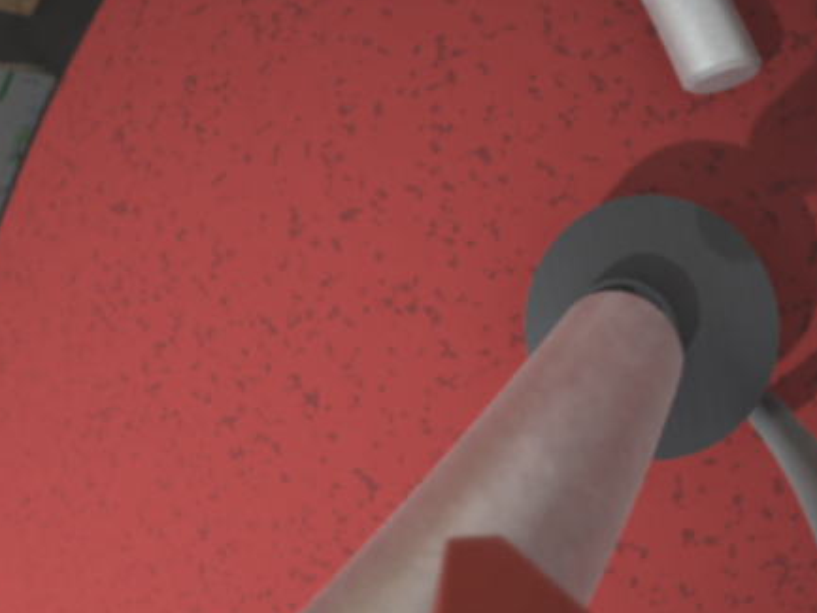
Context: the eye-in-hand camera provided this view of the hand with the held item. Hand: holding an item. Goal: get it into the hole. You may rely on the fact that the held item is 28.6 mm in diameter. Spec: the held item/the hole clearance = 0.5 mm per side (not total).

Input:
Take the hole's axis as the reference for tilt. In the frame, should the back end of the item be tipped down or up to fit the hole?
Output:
up
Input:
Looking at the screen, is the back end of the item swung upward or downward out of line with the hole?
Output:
downward
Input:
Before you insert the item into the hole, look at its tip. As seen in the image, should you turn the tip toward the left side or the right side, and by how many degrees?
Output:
The left side, 11.1 degrees
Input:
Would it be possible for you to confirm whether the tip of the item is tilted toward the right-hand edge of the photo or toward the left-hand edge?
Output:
It is tilted toward the right-hand edge.
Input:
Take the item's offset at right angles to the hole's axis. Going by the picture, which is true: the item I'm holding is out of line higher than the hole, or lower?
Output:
higher
